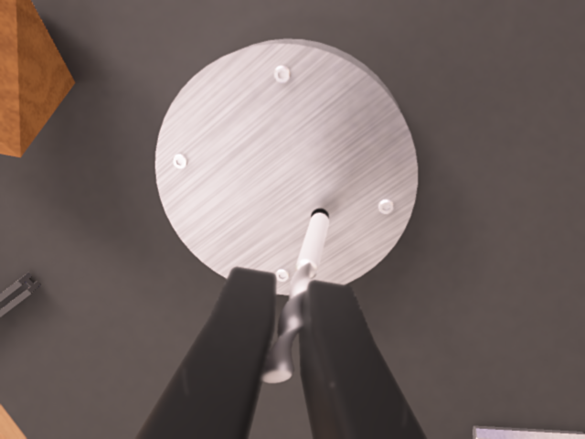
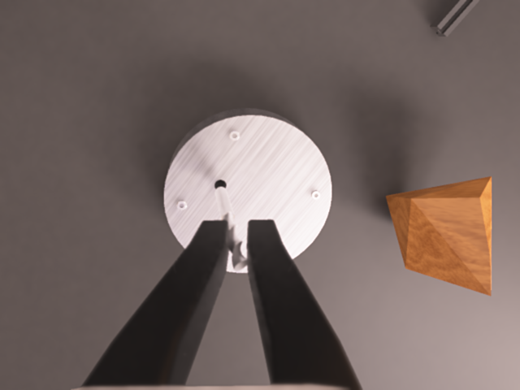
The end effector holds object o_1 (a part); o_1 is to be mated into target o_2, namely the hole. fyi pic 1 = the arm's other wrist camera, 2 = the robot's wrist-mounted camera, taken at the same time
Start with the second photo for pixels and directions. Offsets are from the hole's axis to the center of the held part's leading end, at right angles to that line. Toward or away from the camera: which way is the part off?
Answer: Away from the camera

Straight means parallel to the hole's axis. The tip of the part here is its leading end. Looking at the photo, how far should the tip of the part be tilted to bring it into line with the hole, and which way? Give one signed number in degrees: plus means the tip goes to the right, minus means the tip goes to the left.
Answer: 3°

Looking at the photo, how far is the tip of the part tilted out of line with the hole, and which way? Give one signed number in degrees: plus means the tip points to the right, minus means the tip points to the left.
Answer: -3°

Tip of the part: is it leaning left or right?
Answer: Left.
